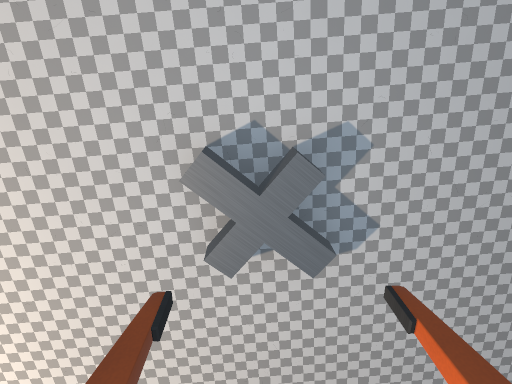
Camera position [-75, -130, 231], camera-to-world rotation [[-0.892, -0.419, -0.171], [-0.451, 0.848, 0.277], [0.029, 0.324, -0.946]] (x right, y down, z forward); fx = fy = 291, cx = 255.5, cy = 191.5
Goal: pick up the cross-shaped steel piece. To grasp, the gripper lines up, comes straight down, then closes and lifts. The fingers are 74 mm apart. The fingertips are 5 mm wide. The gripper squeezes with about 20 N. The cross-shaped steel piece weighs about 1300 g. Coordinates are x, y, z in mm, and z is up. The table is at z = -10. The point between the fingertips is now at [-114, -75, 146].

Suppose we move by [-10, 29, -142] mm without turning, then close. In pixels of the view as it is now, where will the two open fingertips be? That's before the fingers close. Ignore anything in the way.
[212, 214] and [299, 212]

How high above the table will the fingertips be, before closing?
15 mm

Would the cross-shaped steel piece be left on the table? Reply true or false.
false
